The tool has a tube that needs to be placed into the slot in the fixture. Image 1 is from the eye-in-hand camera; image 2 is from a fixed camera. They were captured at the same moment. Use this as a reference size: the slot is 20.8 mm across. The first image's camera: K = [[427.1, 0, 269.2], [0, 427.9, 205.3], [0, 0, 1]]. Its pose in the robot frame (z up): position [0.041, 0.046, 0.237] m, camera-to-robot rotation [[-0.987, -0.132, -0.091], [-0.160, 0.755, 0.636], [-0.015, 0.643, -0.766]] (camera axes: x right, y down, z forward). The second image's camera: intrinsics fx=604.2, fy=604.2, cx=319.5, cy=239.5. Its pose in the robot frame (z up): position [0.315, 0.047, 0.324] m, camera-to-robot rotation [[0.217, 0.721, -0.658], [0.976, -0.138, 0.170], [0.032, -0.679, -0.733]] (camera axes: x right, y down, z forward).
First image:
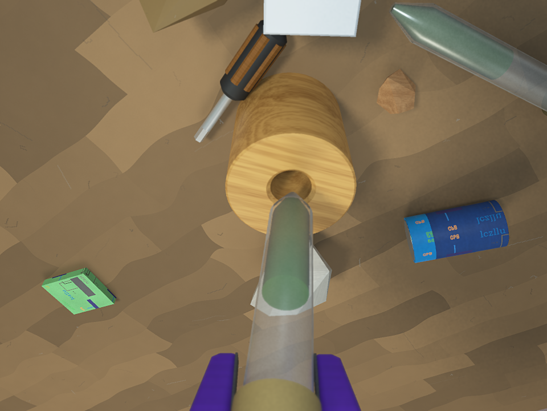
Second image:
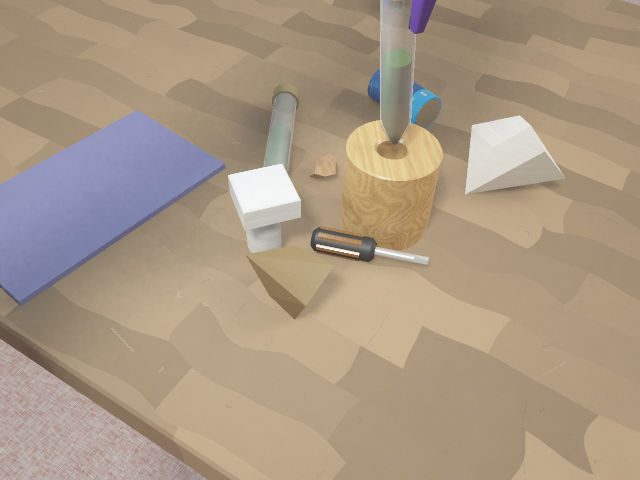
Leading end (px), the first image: (292, 196)
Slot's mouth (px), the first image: (291, 189)
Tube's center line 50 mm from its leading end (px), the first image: (287, 260)
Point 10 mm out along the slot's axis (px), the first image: (291, 202)
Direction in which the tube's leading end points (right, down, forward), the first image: [0.08, -0.52, 0.85]
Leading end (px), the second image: (394, 142)
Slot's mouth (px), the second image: (392, 147)
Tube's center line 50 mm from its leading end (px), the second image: (396, 83)
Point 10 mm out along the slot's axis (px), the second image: (394, 135)
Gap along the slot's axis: 3.2 mm
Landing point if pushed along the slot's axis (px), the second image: (394, 146)
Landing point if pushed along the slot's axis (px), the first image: (292, 192)
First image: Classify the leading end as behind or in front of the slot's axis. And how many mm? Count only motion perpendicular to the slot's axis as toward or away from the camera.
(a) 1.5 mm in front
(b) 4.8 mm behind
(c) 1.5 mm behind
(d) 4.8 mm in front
c
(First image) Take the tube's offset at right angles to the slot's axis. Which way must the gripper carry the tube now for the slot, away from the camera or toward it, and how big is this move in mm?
Toward the camera, 1.5 mm.
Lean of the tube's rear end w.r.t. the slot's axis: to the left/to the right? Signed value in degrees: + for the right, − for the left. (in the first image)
-3
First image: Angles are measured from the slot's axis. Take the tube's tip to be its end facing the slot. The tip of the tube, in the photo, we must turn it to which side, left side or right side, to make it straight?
left
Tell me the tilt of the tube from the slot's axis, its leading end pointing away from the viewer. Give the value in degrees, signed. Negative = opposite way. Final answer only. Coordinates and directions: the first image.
9
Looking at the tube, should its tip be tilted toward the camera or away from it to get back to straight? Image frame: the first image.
toward
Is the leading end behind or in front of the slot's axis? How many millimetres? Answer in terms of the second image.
Behind, 1.4 mm
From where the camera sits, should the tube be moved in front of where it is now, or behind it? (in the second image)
in front
